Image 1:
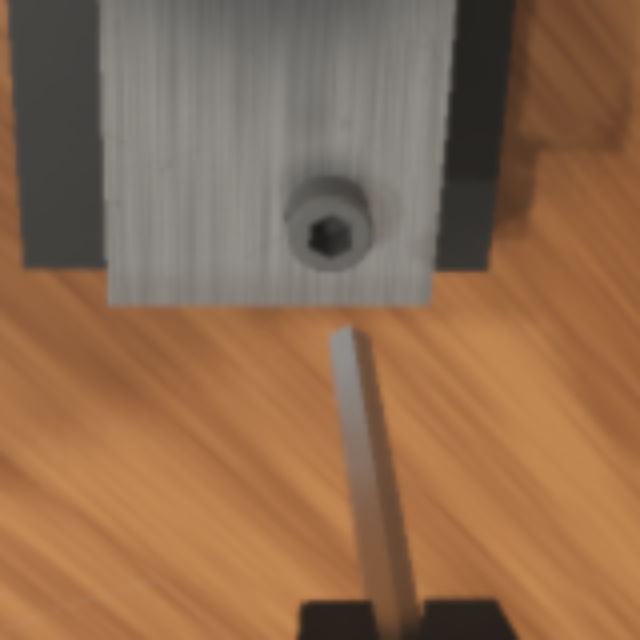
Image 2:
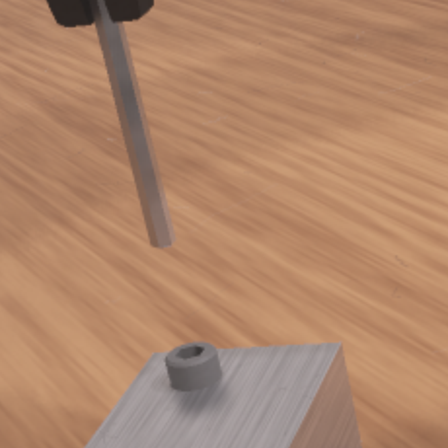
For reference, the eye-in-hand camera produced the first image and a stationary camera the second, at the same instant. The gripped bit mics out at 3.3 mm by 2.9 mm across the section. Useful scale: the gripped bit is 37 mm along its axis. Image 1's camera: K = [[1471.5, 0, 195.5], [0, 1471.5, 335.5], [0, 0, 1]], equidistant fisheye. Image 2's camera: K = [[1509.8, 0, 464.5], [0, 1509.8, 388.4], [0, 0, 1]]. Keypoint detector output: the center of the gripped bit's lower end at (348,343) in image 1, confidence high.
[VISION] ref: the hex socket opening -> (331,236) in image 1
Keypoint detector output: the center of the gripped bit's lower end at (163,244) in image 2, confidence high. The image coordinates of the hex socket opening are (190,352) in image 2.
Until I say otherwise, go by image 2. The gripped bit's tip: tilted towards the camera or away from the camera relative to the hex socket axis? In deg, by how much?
0.0°
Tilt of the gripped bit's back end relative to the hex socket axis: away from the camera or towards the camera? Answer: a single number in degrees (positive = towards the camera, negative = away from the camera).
0.0
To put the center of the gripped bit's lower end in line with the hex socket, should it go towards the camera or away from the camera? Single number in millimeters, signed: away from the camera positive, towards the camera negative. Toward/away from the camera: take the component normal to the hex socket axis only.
-0.2
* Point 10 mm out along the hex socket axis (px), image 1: (342,300)
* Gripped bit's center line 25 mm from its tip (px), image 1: (386,578)
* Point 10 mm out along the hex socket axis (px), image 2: (173,283)
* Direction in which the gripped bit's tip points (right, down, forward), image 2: [0.14, 0.88, 0.46]
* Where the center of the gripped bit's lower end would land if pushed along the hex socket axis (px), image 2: (190,351)
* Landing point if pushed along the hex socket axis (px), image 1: (331,239)
